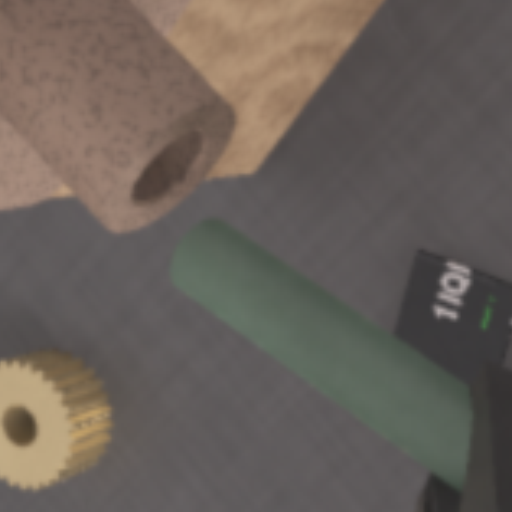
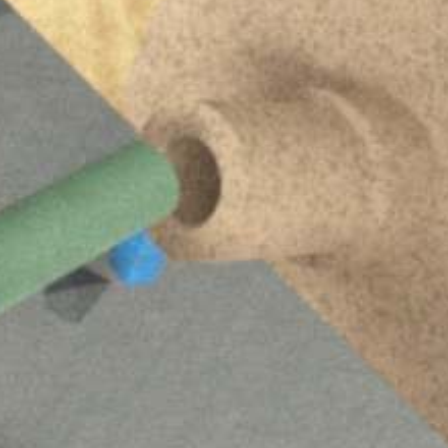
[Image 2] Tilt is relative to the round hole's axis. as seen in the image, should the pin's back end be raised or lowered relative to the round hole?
it should be raised.
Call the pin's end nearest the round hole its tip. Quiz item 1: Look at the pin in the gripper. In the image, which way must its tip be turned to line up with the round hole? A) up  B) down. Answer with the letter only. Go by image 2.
B
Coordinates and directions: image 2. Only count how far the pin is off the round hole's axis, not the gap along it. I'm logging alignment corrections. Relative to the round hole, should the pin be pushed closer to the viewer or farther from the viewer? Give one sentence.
It should be pushed farther from the viewer.
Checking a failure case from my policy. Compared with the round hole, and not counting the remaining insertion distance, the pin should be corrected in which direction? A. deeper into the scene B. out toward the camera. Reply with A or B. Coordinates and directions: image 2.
A
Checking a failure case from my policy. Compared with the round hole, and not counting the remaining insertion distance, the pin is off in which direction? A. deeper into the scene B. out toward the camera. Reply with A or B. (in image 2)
B
